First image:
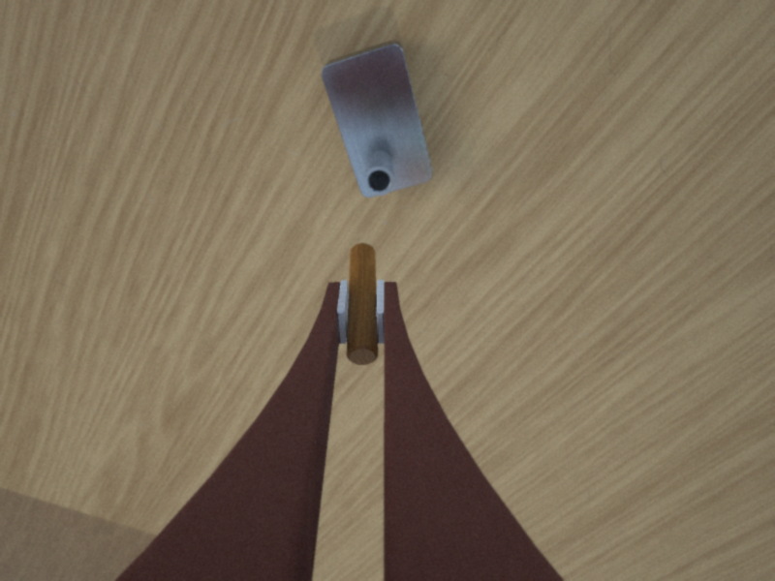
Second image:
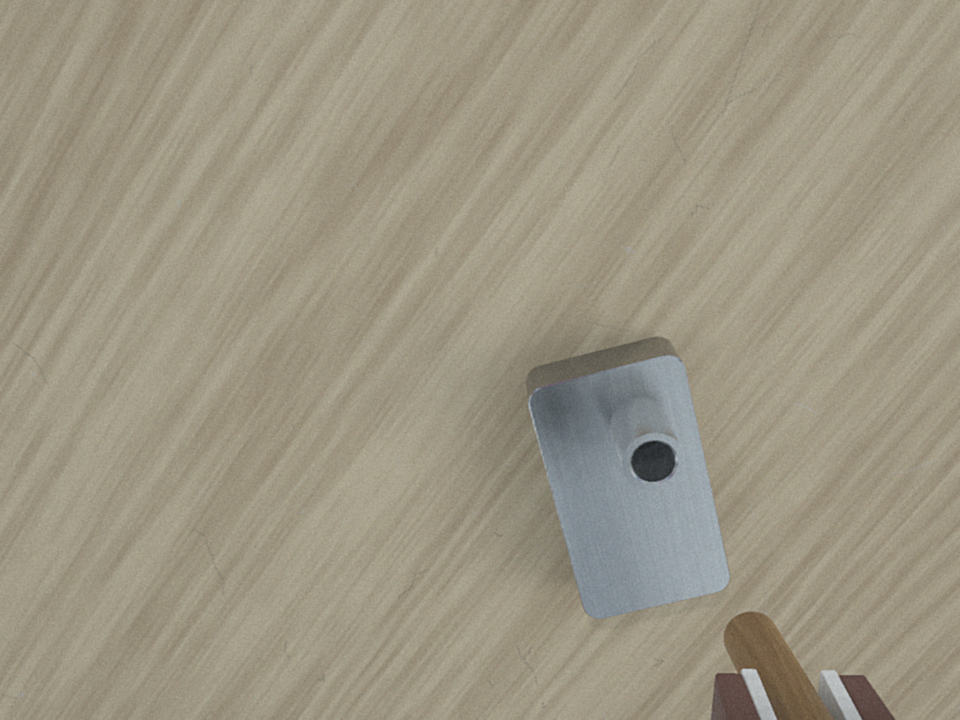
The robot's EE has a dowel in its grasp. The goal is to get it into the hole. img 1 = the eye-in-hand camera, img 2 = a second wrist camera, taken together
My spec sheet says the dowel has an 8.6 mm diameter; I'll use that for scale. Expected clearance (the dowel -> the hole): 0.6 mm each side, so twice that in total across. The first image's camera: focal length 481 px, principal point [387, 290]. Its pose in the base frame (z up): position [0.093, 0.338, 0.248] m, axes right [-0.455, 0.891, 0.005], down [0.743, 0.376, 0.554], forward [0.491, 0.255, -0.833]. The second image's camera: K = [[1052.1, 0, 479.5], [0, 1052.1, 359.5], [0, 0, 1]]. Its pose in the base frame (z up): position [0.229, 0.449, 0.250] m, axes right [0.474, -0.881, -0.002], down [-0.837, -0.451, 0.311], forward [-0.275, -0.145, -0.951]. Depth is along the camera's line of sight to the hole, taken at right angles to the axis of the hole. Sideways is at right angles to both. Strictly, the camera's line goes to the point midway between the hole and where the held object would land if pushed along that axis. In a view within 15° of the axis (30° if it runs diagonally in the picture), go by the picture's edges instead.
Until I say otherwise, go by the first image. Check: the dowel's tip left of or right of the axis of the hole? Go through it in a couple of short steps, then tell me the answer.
Tip at [362, 251], hole at [379, 181]
Gap along the axis ≈ 66.5 mm
Pushed straight in, it lands at [368, 180]
Its miss has a component of 10.9 px left
Scale that way ≈ 2.2 px/mm
Offset = 10.9 / 2.2 = 5.0 mm
Answer: Left
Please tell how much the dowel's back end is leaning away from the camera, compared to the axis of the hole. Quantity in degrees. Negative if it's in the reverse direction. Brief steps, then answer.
If it were straight, the dowel would be seen about 29° from end-on
It's seen about 38° from end-on
Its back end leans 38 - 29 = 9° away from the camera, so its tip points towards the camera
Answer: +9
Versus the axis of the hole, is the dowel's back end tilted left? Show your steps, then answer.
Tip at [362, 251]
30 mm back along its center line: [362, 315]
If it were straight, that would be at [358, 302]
The difference has a component of 4.3 px right
At about 3.45 px/mm, that's 4.3 / 3.45 = 1.2 mm
Its back end leans asin(1.2 / 30) = 2° that way, so its tip points left
Answer: No
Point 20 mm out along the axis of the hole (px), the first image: [378, 198]
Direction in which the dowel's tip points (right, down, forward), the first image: [-0.04, -0.68, 0.73]
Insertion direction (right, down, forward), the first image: [0.00, -0.55, 0.83]
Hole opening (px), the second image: [653, 462]
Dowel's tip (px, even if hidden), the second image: [749, 635]
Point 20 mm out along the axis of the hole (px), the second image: [669, 502]
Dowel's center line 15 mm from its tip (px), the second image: [772, 677]
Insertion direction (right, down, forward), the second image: [0.00, -0.31, 0.95]
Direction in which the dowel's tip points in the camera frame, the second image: [0.03, -0.15, 0.99]
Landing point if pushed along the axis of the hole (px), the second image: [676, 464]
